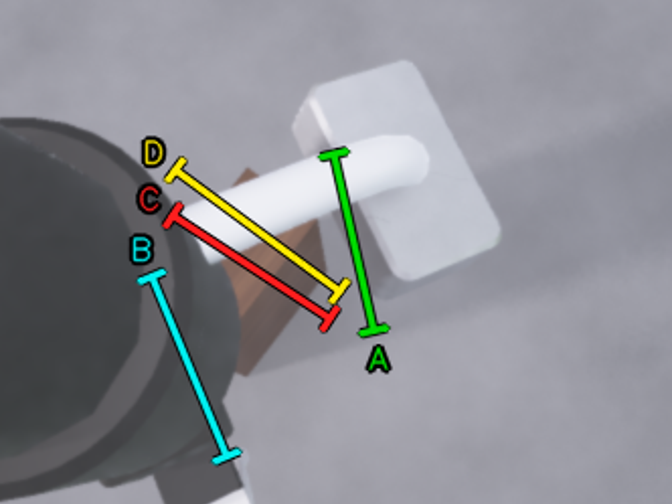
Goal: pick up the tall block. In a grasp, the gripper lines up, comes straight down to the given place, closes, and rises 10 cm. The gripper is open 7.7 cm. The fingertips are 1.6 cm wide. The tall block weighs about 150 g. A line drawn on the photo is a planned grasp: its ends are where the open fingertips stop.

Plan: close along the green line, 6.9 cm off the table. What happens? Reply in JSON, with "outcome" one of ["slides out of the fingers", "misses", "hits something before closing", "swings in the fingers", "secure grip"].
{"outcome": "misses"}
